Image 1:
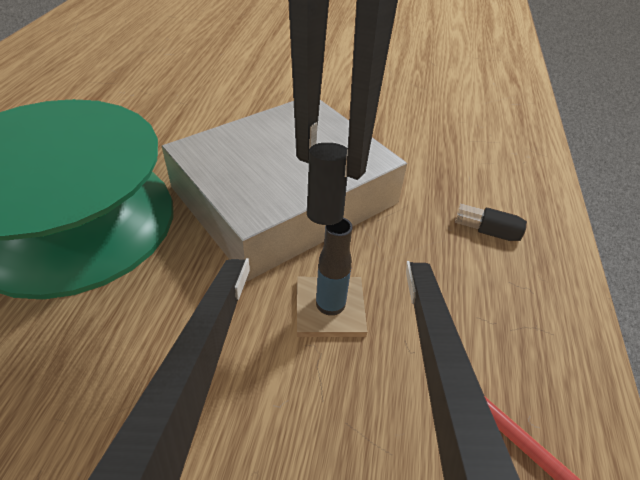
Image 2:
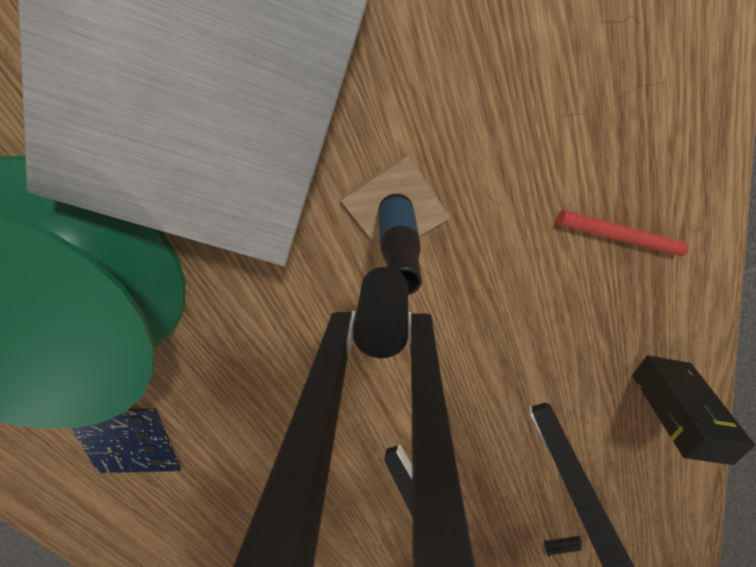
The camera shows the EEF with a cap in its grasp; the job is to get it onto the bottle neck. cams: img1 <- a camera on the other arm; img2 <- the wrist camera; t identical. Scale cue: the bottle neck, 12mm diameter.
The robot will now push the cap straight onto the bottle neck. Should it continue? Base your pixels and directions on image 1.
No. Tilt the cap's tail end 9 degrees towards the camera, pivoting on its leading end. Move the cap 6.5 mm right and 3.2 mm towards the camera. Then slide it straight on.
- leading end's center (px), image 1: (325,214)
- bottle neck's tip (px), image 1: (339,225)
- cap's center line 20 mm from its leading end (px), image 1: (327,174)
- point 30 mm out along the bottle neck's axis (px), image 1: (344,170)
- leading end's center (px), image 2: (384,287)
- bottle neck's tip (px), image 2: (405,282)
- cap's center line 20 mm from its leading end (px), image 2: (382,317)
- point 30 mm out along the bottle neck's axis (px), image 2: (412,339)
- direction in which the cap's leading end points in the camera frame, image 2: [0.06, -0.47, 0.88]
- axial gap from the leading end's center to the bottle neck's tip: 2.8 mm
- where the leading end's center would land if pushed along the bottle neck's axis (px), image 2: (384,283)
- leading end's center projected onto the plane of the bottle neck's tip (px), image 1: (324,219)
